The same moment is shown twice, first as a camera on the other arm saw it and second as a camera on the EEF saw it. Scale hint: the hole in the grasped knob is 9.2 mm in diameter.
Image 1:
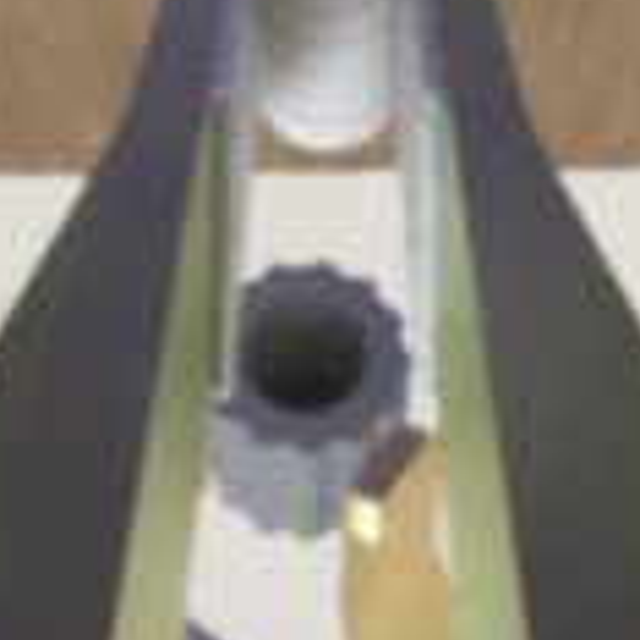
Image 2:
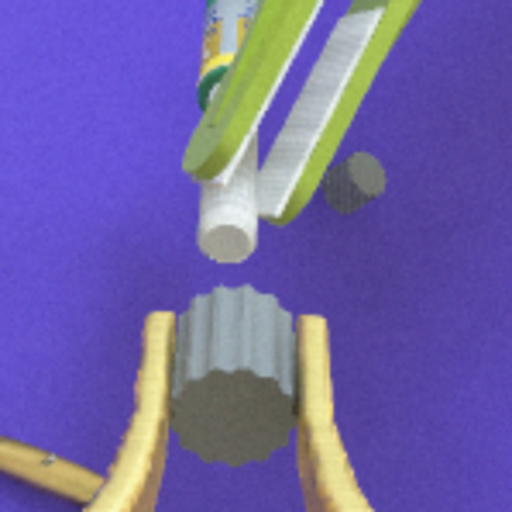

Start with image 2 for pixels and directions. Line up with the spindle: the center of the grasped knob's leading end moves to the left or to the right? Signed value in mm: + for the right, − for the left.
-1.7
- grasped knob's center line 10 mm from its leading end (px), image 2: (233, 389)
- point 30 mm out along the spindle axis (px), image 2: (220, 389)
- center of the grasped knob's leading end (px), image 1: (305, 353)
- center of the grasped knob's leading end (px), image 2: (235, 333)
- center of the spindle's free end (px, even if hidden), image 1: (327, 98)
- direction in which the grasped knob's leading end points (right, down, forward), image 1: [0.01, -0.64, -0.77]
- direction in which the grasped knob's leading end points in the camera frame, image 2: [-0.01, -0.41, 0.91]
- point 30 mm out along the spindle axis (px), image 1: (324, 323)

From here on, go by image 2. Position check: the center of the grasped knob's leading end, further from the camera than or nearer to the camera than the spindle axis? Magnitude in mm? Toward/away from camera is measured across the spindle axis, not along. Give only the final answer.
4.9 mm nearer

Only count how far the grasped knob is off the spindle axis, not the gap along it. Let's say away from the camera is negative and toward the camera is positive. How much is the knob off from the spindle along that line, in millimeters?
+4.9 mm
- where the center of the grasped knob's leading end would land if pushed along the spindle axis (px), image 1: (305, 164)
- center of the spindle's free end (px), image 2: (226, 243)
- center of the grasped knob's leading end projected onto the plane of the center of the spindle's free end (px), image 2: (239, 216)

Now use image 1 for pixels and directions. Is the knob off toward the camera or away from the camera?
toward the camera

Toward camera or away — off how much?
5.0 mm toward the camera.
